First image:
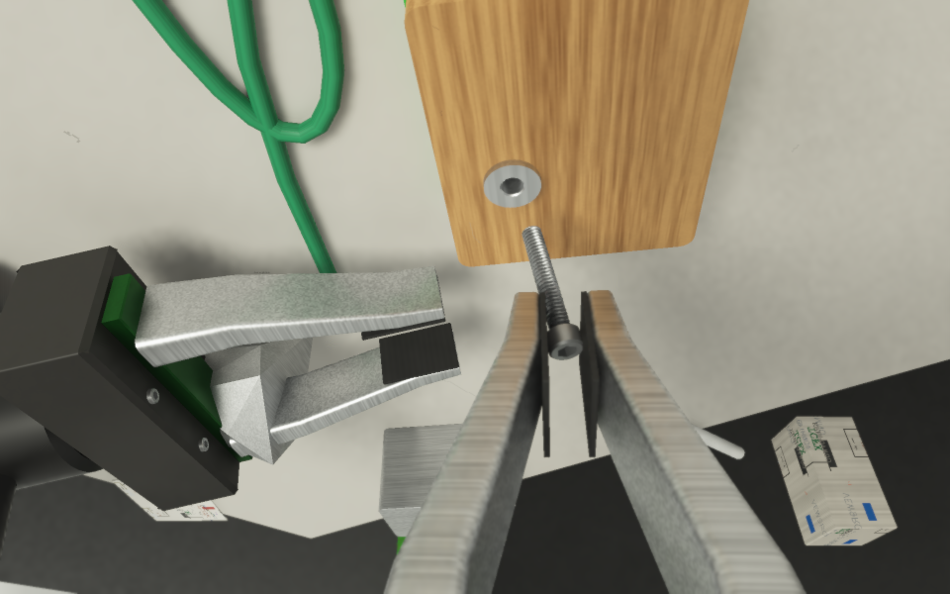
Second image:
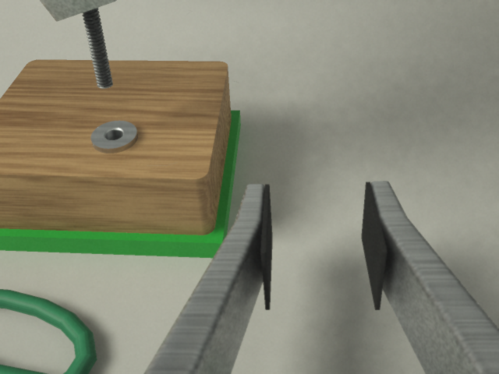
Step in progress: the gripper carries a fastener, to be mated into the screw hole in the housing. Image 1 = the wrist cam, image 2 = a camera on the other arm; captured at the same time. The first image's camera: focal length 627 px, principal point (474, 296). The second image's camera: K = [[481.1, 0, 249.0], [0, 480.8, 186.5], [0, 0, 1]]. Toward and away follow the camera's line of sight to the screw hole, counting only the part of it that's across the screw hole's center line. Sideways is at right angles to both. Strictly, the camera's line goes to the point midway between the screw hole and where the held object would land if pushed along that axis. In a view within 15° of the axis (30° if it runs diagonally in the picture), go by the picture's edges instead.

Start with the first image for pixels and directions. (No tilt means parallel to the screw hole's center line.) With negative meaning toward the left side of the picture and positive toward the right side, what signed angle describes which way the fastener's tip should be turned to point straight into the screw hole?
+8°
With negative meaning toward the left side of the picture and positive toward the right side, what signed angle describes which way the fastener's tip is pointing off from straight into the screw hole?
-8°
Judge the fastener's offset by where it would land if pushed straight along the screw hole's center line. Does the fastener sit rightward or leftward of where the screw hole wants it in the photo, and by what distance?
Rightward, 3.7 mm
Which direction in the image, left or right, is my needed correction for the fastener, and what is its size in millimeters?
Left, 3.7 mm
